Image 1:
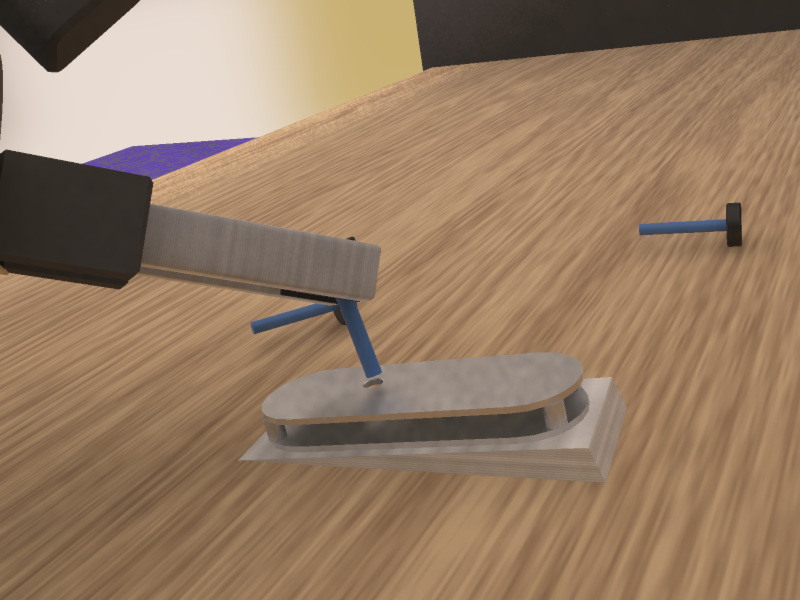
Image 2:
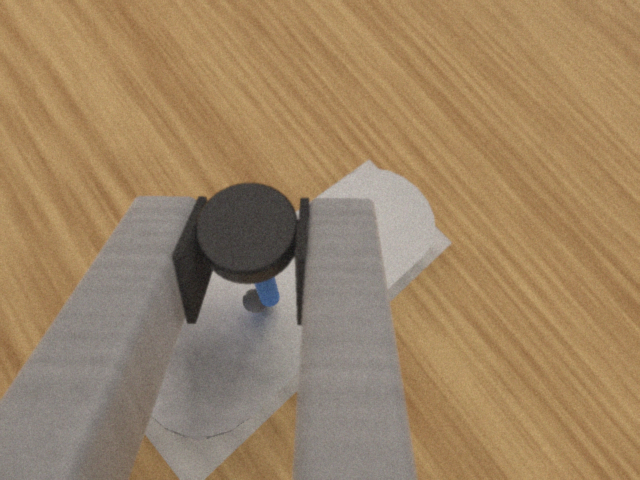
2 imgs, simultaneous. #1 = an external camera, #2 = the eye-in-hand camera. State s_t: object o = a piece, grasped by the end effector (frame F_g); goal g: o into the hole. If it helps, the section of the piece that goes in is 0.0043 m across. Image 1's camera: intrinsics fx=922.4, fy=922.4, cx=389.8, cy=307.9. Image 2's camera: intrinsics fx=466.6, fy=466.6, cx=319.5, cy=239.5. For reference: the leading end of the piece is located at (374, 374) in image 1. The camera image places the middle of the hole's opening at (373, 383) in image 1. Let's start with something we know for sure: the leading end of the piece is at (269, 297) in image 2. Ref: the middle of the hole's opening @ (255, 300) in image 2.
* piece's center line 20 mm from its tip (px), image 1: (346, 302)
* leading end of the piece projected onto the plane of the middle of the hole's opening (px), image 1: (377, 385)
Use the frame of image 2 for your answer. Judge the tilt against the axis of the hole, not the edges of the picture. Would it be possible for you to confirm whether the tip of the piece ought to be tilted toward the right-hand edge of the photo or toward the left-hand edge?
It ought to be tilted toward the left-hand edge.
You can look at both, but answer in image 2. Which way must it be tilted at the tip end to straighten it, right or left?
left
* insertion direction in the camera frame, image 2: [-0.24, 0.43, 0.87]
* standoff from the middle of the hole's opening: 3 mm
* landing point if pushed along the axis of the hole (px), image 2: (267, 301)
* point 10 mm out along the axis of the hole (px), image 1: (363, 348)
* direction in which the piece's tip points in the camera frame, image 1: [0.35, 0.93, 0.09]
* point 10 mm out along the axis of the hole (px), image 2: (260, 285)
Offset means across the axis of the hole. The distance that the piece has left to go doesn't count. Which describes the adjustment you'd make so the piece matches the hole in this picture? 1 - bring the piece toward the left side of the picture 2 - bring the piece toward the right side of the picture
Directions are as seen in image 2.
1
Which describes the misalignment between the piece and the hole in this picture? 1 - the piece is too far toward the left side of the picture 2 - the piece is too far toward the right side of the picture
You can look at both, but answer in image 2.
2
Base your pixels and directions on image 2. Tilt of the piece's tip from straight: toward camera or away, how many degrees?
Away, 6°
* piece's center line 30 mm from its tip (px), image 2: (250, 239)
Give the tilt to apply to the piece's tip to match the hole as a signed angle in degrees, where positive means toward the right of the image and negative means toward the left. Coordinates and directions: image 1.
-5°
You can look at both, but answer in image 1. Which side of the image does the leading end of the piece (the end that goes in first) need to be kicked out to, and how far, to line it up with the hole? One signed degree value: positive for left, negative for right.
5°
